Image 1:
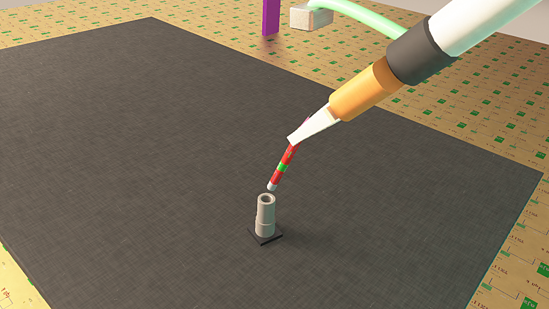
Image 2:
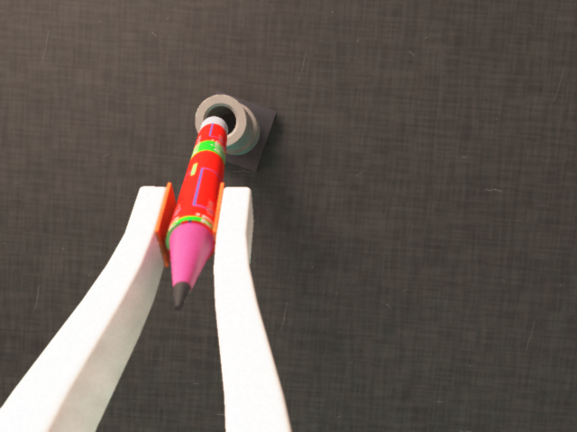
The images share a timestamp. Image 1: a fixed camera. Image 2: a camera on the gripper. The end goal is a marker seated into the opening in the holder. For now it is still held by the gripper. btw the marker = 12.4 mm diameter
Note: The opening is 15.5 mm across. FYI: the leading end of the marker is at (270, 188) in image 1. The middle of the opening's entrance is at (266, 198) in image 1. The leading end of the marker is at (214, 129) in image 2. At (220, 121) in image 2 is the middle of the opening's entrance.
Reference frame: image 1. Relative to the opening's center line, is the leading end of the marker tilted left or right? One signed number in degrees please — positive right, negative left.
-18

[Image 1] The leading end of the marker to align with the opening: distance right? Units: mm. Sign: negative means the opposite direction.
-5

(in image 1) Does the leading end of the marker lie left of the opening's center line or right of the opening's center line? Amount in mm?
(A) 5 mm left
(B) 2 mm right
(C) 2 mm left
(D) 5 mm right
D

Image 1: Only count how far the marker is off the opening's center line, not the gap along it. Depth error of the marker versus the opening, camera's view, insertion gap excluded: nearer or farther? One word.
nearer

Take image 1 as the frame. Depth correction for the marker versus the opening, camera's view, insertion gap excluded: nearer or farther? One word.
farther

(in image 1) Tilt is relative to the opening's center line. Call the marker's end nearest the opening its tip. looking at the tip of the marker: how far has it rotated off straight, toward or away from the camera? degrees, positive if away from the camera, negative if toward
+6°

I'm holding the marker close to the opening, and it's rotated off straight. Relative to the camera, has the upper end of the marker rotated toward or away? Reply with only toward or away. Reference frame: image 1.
toward
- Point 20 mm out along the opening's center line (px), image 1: (267, 188)
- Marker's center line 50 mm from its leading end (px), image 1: (283, 164)
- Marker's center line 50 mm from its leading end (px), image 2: (207, 162)
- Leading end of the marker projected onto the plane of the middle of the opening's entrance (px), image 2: (221, 133)
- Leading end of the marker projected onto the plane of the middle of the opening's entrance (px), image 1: (270, 200)

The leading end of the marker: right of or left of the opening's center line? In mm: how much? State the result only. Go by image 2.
0 mm
